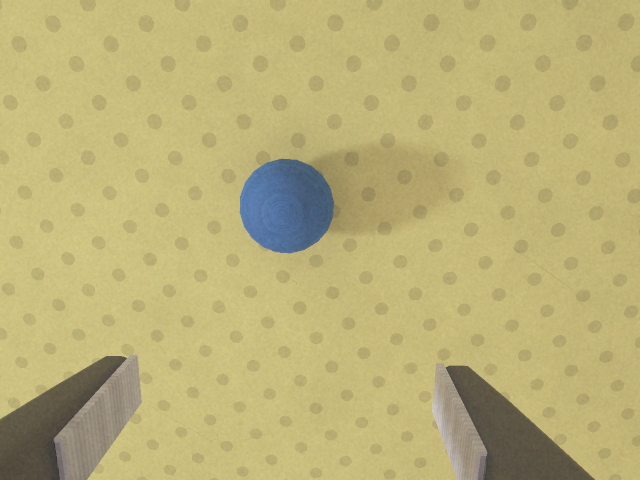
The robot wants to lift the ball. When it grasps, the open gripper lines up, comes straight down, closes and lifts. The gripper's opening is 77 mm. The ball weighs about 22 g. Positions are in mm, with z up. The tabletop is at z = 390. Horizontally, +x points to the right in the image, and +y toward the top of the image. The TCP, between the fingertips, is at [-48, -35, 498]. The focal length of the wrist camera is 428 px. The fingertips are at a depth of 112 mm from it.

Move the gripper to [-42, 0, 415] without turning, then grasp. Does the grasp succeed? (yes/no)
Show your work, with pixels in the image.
Open fingertips: [228, 199] and [407, 203]
Their height above the table: 25 mm
Way in: clear.
The fingers overlap it by 17 mm from their tips.
Width at the pads: 39 mm
Once gripped, the pads press on it about 10° from head-on.
Weight: about 22 g
Center of mass: [287, 206], 3 mm horizontally from the middle of where it's gripped
The pads can hold that.
Answer: yes

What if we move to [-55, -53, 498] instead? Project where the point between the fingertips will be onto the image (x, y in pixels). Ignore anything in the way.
[262, 440]
